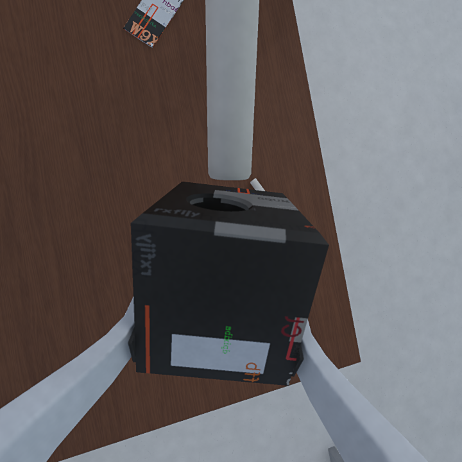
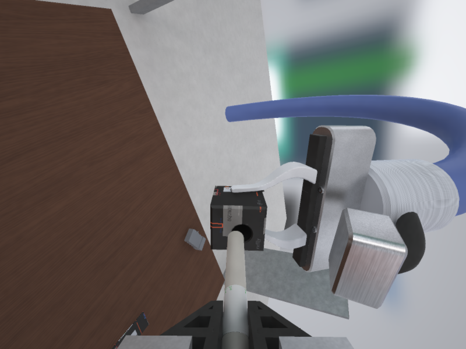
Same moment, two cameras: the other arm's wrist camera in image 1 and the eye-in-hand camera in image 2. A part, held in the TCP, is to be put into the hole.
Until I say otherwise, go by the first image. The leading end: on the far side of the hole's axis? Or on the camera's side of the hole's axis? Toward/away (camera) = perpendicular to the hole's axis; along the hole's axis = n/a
Far side
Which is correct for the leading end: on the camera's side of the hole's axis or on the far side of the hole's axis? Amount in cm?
0.38 cm to the far side
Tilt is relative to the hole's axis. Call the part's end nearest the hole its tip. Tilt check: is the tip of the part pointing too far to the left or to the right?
right
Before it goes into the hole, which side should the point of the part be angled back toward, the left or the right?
It should be angled back toward the left.
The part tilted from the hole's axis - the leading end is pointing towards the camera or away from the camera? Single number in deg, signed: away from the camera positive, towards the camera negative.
0
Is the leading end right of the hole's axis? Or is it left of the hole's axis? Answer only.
Right
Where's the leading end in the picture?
(229, 177)
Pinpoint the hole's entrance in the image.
(219, 201)
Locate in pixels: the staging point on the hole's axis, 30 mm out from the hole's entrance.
(236, 35)
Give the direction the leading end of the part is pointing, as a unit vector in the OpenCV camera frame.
[-0.02, 0.94, 0.35]
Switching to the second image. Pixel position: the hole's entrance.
(241, 234)
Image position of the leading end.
(235, 236)
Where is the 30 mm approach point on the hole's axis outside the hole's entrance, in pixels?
(243, 270)
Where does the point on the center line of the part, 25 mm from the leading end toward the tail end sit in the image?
(235, 271)
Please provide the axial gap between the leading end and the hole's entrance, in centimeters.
0.49
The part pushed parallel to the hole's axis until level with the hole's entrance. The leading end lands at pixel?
(235, 231)
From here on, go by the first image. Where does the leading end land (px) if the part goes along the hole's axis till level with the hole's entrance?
(227, 198)
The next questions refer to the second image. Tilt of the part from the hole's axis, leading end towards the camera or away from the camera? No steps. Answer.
Towards
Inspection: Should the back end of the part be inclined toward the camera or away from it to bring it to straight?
The back end should be inclined 6° toward the camera.
